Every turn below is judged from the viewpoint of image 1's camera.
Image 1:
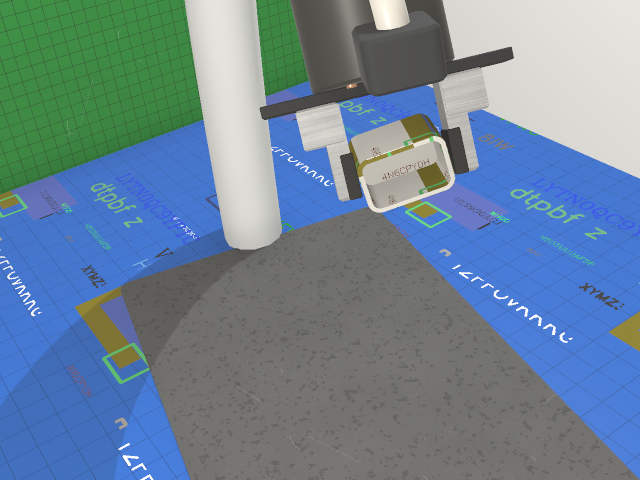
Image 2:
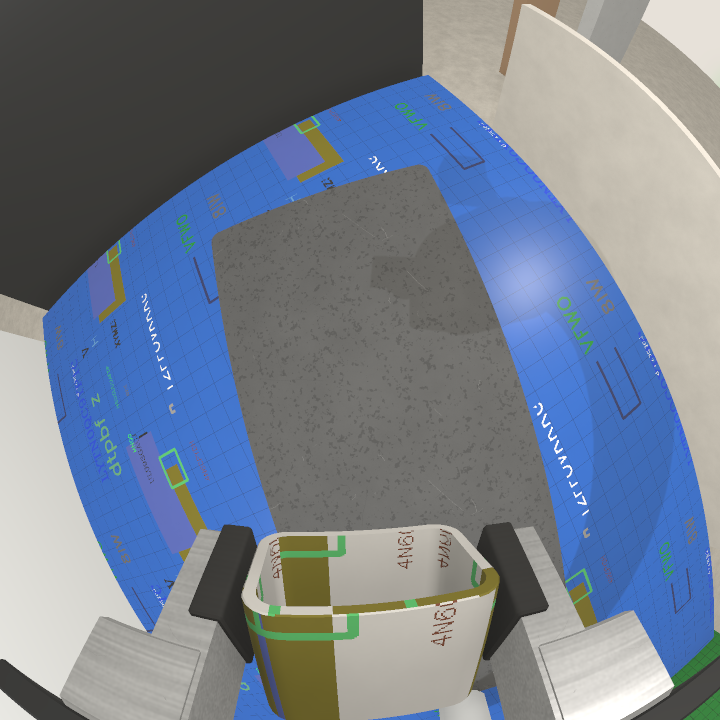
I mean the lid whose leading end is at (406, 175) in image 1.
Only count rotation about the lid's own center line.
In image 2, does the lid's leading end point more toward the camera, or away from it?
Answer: Toward
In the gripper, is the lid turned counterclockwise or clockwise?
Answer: Counterclockwise
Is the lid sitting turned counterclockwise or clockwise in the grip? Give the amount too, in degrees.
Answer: Counterclockwise, 6 degrees
